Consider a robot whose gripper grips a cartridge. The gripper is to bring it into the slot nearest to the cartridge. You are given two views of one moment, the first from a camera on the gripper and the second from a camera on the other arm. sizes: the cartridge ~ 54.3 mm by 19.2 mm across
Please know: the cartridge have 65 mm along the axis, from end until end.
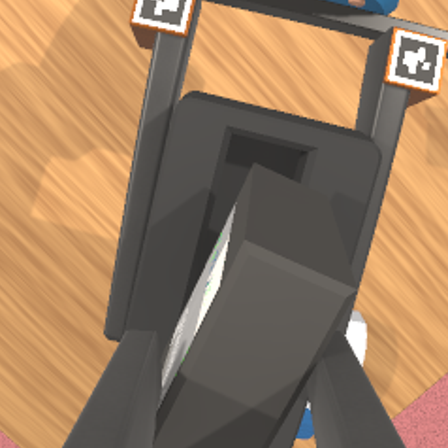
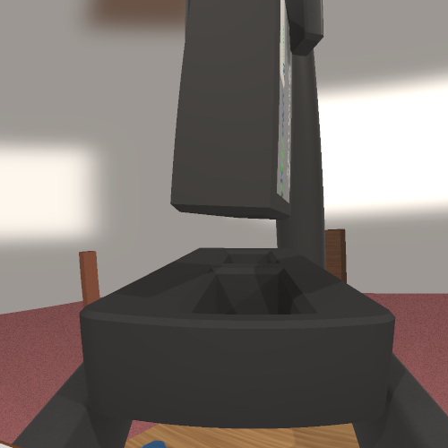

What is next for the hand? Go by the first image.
Tilt the cartridge's tail end 2° right, pivoting on its leading end. Twist it 11° counterclockwise, as seen from its tail end. Shift the cartridge 2.7 mm toward the camera. Then slide it straight in.

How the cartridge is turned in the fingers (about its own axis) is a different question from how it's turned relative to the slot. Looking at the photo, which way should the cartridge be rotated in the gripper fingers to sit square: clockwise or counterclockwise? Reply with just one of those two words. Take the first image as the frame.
counterclockwise

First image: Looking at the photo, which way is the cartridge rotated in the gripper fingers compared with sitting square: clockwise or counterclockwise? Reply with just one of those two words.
clockwise
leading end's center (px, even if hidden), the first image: [242, 276]
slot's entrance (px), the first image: [244, 244]
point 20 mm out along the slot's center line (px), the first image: [244, 269]
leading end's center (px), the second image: [246, 217]
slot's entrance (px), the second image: [246, 283]
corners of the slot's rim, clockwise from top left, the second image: [216, 268], [278, 268], [305, 311], [186, 310]
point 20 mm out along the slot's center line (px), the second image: [247, 204]
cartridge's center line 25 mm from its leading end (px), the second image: [250, 123]
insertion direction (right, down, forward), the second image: [-0.01, 1.00, -0.07]
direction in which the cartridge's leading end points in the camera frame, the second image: [-0.05, 1.00, -0.07]
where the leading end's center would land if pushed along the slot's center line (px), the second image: [246, 281]
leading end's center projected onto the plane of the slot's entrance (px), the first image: [242, 254]
